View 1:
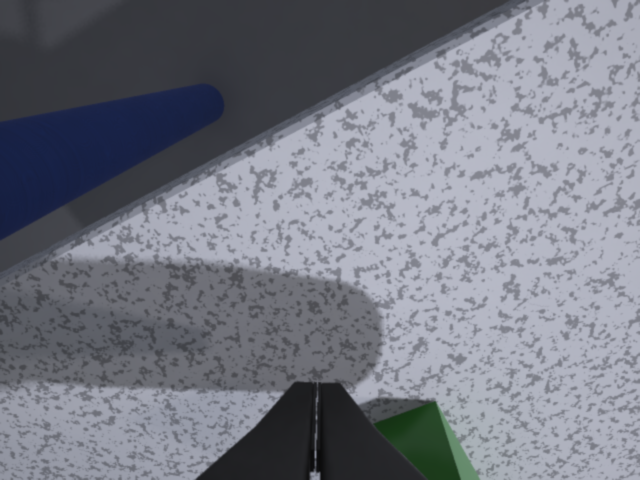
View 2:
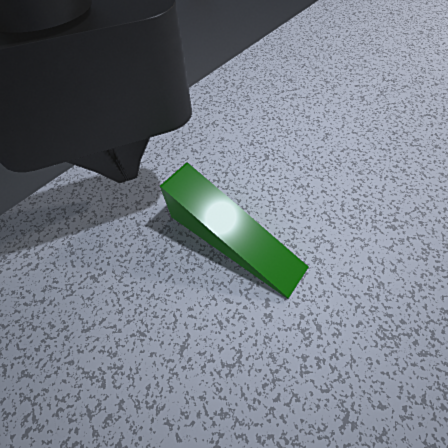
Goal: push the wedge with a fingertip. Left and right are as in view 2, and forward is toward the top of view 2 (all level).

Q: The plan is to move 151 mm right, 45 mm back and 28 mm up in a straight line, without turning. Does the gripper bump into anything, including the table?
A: Yes.
